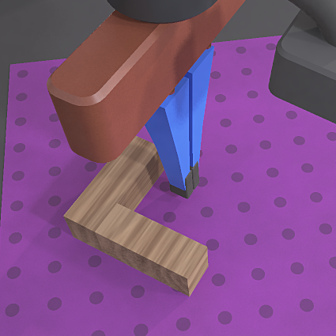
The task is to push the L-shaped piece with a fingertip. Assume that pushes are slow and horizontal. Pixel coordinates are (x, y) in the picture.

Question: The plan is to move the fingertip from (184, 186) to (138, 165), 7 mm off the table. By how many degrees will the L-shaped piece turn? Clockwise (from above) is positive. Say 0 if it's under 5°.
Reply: -21
